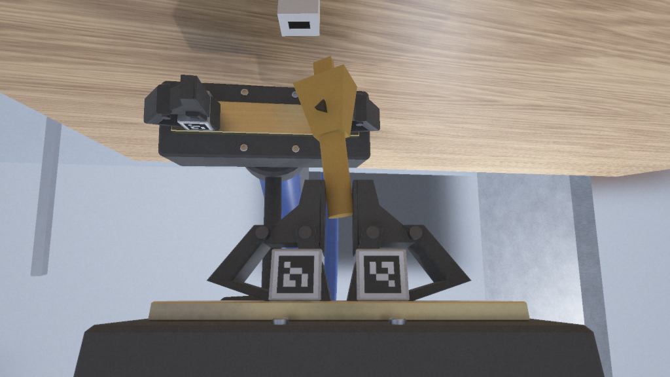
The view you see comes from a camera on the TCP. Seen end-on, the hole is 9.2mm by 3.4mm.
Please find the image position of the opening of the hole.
(299, 25)

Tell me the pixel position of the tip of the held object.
(323, 61)

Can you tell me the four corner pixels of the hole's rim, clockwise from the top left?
(288, 22), (309, 21), (309, 28), (289, 28)

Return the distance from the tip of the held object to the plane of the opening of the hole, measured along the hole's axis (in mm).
12.8 mm

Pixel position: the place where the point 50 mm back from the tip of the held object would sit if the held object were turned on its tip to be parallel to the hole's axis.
(322, 158)

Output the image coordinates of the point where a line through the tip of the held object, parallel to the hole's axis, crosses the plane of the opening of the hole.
(323, 40)

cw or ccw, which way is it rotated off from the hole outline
ccw

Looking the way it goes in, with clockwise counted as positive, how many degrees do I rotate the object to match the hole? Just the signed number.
+22

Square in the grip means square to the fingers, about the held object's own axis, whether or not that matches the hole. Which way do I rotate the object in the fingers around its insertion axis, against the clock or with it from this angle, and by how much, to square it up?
With the clock, 22°

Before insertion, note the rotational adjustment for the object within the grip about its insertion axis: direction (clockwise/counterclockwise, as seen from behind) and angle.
Clockwise, 22°

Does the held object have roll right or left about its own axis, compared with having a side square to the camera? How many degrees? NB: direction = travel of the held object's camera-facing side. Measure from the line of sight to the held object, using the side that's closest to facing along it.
left, 20°

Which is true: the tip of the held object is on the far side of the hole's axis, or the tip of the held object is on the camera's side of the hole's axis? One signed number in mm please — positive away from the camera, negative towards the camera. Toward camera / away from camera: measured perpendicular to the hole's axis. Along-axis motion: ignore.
7.4

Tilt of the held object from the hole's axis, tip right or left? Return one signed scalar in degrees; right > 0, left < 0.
-6

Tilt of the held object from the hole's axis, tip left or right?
left

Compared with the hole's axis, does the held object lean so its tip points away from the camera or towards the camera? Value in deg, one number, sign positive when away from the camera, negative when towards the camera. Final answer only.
-3

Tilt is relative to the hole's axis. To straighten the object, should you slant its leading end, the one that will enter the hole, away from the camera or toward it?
away

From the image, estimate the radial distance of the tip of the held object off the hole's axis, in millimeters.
13.4 mm
